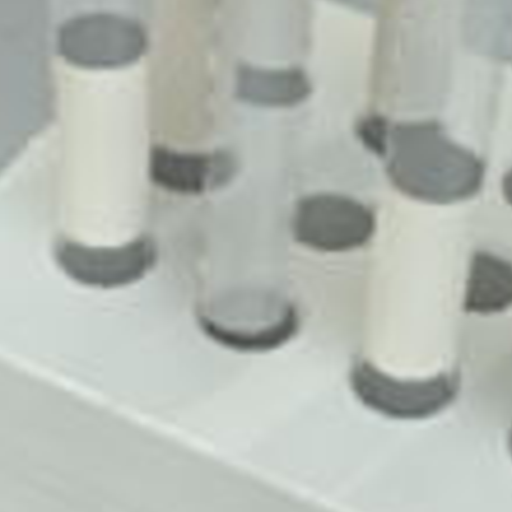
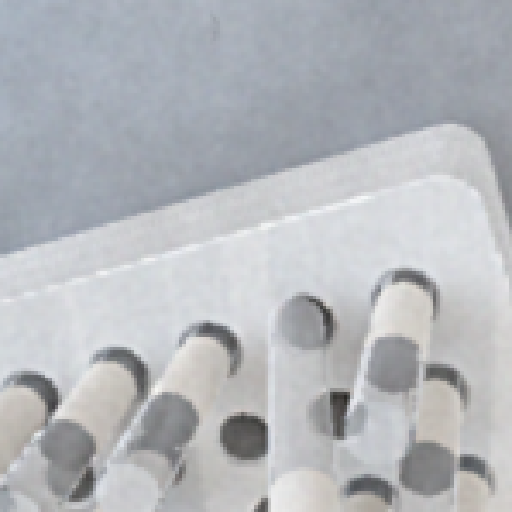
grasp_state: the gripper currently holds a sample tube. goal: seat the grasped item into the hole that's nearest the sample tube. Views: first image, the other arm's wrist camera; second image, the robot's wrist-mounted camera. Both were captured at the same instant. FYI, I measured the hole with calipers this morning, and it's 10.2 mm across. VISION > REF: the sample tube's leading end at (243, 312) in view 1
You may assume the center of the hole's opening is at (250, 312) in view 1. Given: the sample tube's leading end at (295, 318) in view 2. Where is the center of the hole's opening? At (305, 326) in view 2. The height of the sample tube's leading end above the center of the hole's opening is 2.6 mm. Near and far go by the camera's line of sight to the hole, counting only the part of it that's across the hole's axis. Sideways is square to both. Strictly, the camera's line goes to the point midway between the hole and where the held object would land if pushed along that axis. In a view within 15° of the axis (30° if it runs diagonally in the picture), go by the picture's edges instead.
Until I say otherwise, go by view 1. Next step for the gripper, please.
Swing the sample tube's rear end 15 degrees towards the camera, pivoting on its tip. Shift the sample tube 0.08 cm right and 0.27 cm away from the camera. Then push it straight in.
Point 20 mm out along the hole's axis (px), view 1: (259, 168)
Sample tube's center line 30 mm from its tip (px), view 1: (262, 41)
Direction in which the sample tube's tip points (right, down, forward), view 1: [-0.06, 0.84, 0.54]
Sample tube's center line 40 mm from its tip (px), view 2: (303, 465)
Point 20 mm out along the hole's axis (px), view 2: (287, 371)
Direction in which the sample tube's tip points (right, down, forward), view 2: [-0.05, -0.58, 0.81]
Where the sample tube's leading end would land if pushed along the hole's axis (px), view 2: (297, 313)
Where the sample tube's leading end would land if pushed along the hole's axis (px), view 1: (242, 329)
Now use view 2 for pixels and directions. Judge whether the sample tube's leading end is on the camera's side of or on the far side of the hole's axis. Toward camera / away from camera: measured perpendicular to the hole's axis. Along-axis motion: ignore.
Camera's side
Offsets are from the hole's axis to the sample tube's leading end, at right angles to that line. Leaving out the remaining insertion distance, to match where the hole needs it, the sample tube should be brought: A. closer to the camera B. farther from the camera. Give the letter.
B
